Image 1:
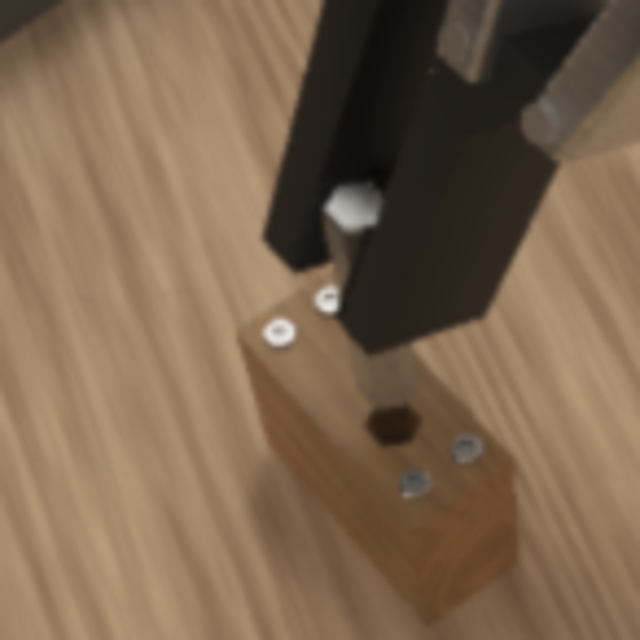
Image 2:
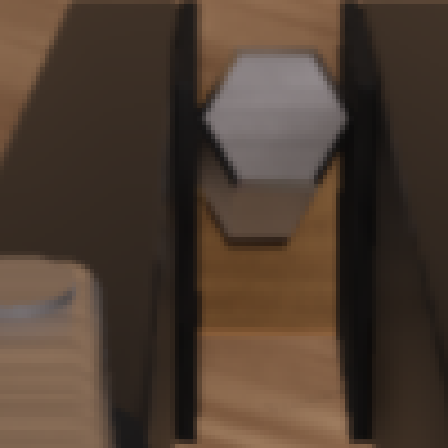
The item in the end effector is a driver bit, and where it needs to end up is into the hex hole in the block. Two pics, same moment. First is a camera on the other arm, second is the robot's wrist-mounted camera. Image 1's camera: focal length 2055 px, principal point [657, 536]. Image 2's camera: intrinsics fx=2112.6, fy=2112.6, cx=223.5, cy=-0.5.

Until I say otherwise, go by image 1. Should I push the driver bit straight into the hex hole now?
Yes. It's lined up and straight, so guide it straight in.
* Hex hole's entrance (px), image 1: [393, 423]
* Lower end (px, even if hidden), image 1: [386, 387]
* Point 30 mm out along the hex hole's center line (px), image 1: [375, 317]
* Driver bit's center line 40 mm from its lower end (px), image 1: [360, 232]
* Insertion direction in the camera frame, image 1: [-0.03, 0.45, 0.89]
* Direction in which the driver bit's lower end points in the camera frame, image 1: [-0.03, 0.45, 0.89]
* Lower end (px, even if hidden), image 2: [259, 187]
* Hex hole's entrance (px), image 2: [256, 198]
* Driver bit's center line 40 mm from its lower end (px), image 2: [273, 129]
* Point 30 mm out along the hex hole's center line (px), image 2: [263, 164]
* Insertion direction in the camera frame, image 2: [0.00, 0.17, 0.99]
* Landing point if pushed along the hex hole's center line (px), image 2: [257, 198]
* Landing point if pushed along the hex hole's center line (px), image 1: [392, 422]
